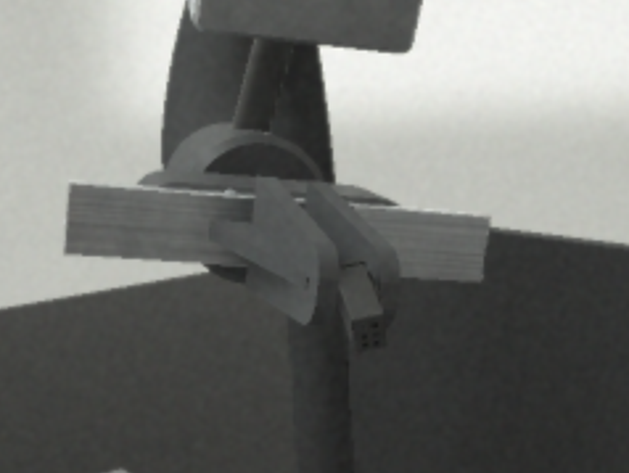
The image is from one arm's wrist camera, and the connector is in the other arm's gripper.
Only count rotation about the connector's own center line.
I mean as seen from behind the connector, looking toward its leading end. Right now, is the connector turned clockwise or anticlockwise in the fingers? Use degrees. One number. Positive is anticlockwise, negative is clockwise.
-18
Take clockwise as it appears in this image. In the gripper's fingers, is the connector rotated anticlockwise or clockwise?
Anticlockwise
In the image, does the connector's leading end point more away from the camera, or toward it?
Toward
